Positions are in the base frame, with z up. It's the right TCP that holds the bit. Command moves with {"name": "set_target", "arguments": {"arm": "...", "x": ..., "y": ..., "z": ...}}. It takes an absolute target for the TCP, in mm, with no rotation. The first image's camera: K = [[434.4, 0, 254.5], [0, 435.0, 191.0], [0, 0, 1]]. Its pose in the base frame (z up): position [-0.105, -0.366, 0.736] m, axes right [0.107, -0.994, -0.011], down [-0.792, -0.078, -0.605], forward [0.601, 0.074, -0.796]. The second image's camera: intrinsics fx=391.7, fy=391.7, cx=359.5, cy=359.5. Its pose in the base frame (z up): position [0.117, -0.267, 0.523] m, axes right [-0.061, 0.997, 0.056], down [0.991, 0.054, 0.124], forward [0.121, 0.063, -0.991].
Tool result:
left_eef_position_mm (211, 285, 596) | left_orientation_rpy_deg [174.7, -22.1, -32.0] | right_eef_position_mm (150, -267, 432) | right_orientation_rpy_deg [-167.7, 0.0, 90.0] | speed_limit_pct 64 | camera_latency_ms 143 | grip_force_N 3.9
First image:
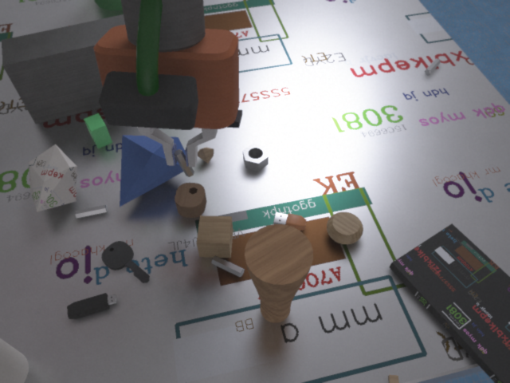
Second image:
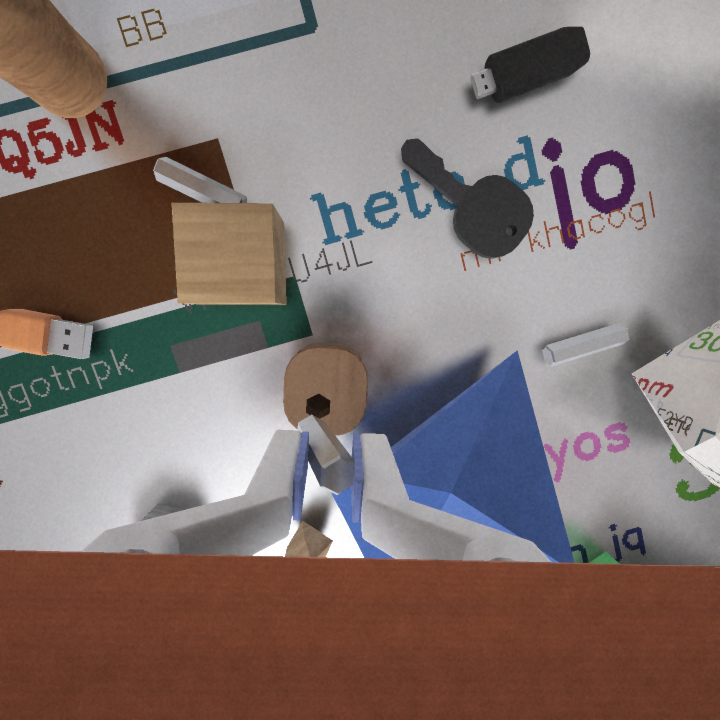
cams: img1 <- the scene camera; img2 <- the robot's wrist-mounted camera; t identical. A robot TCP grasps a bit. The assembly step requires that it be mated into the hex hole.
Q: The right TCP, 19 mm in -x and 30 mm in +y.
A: {"name": "set_target", "arguments": {"arm": "right", "x": 131, "y": -237, "z": 432}}
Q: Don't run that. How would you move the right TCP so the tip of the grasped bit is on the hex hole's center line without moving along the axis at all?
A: {"name": "set_target", "arguments": {"arm": "right", "x": 150, "y": -266, "z": 432}}
